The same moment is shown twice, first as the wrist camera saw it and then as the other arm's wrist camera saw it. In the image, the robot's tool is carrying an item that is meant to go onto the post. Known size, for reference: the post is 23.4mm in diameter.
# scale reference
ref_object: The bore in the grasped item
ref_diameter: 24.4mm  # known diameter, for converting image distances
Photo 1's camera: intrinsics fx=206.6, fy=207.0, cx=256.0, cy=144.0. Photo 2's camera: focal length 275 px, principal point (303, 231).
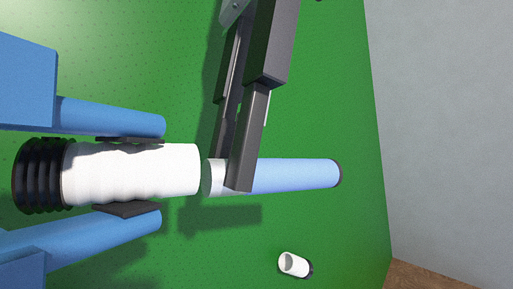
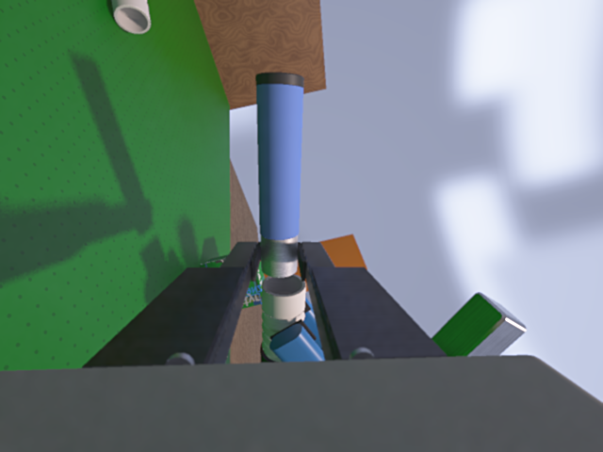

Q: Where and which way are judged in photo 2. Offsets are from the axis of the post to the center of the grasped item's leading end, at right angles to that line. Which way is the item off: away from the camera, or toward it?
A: toward
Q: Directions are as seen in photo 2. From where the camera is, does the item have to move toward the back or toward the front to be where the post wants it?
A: back
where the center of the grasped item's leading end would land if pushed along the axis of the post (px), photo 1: (207, 168)
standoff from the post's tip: 8.0 mm
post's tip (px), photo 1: (205, 178)
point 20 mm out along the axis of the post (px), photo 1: (170, 179)
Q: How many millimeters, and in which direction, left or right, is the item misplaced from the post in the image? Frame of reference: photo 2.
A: 3.2 mm, right
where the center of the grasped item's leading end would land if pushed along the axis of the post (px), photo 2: (284, 272)
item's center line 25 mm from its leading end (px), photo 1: (144, 170)
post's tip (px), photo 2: (279, 268)
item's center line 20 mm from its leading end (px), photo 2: (283, 309)
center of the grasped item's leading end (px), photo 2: (283, 283)
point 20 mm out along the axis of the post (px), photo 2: (279, 294)
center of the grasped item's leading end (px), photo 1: (194, 168)
